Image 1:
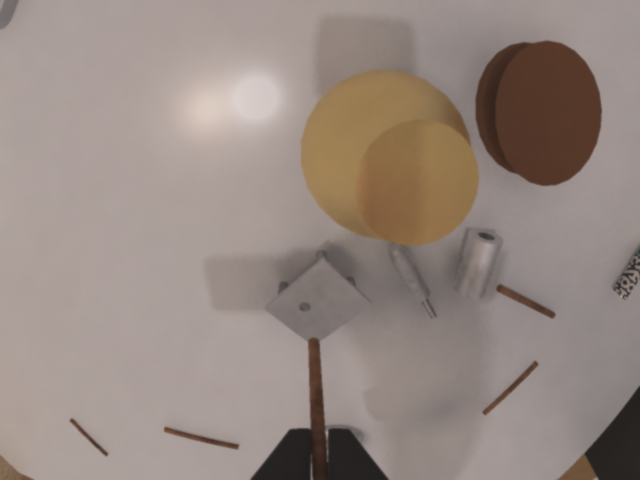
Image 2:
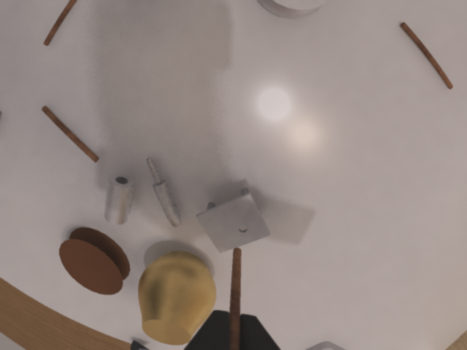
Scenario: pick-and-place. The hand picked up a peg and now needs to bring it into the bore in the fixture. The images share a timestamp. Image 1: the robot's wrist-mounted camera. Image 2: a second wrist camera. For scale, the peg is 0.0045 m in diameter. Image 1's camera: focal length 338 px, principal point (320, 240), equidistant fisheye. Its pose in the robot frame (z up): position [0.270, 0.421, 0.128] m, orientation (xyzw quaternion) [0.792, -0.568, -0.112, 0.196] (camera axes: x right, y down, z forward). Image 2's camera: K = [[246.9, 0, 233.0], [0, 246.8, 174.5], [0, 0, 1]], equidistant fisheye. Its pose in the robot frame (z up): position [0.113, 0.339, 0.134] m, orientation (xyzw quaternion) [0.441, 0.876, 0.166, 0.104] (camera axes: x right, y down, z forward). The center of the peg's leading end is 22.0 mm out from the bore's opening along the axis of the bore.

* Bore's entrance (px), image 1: (304, 307)
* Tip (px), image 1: (313, 341)
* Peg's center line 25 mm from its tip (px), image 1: (316, 390)
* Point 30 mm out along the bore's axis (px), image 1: (305, 355)
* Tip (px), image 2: (237, 250)
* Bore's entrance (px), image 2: (243, 229)
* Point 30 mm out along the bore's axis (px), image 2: (242, 262)
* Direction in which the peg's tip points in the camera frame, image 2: [0.04, -0.38, 0.92]
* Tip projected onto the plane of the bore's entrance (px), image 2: (238, 227)
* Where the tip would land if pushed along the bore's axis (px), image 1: (312, 307)
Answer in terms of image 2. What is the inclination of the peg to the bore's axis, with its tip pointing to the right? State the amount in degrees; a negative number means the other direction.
0
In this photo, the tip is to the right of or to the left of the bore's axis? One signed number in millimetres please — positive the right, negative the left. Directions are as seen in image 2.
-3.1
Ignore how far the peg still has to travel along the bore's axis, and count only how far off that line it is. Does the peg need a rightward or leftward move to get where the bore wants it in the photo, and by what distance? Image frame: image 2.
Rightward, 3.1 mm
